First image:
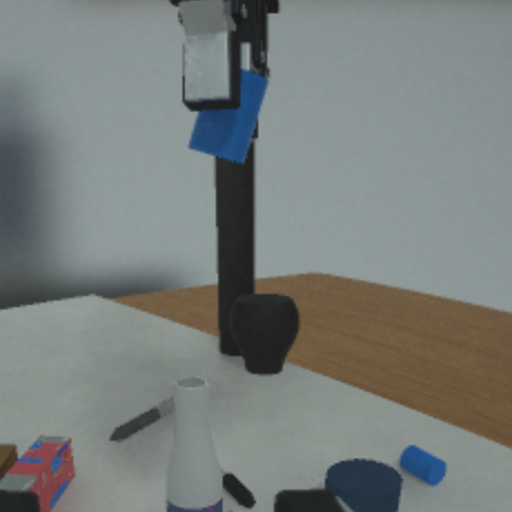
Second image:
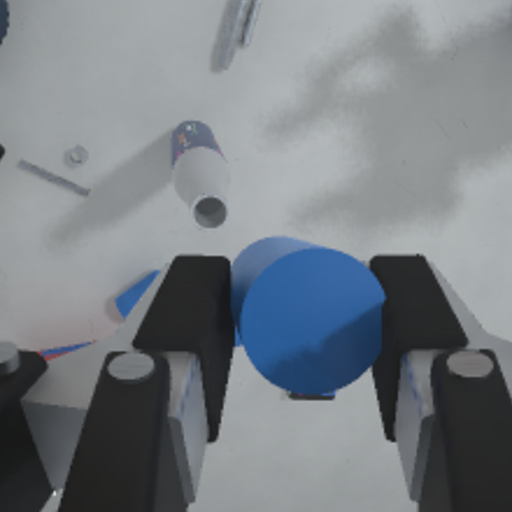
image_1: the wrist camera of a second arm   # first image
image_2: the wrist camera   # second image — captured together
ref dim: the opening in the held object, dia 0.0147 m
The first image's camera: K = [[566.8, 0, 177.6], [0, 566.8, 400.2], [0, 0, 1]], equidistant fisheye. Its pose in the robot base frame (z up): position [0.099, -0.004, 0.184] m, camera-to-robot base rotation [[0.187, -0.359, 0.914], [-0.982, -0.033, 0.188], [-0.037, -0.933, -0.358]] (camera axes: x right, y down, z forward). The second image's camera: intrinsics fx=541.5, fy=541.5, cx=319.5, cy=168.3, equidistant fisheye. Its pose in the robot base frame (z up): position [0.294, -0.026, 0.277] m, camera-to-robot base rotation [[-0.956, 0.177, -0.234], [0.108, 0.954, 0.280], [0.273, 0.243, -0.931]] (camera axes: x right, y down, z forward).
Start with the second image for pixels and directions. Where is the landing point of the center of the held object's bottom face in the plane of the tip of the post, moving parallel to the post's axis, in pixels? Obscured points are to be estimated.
[226, 173]
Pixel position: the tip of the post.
[210, 212]
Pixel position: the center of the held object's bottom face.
[278, 289]
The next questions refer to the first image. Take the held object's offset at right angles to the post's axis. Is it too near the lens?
Yes
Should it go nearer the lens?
No
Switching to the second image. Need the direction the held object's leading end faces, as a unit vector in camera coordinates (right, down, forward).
[-0.23, 0.07, 0.97]
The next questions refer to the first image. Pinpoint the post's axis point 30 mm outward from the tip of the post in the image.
[188, 300]
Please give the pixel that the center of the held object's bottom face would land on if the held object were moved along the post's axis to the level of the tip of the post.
[220, 390]
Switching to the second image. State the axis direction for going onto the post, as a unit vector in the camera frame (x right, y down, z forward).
[-0.27, -0.24, 0.93]
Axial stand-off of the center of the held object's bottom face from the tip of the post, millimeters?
79 mm
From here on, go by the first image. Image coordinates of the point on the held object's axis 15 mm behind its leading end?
[228, 112]
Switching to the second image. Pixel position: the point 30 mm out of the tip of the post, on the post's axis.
[220, 249]
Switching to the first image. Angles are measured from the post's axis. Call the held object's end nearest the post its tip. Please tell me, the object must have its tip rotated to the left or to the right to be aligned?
To the right.
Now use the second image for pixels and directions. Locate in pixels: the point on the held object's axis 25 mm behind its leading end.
[310, 317]
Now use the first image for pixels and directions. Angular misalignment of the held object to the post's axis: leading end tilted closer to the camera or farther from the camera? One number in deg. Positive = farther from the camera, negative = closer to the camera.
3.4
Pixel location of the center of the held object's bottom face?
[215, 155]
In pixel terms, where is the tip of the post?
[191, 382]
